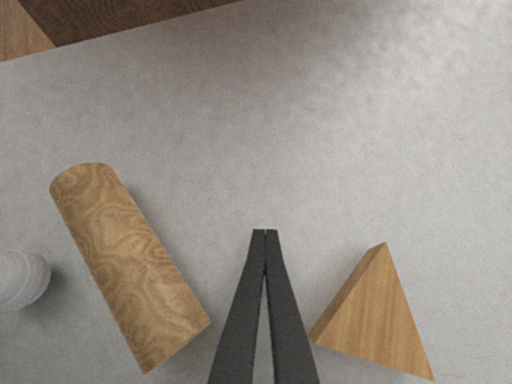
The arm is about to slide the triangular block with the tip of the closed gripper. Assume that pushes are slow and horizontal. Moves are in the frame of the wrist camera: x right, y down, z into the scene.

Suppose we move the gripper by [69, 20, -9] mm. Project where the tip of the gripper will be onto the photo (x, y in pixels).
[392, 277]

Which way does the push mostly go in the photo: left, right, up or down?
right

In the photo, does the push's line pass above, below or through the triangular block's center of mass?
Above it

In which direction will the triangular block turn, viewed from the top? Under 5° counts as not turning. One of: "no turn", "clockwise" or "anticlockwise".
clockwise
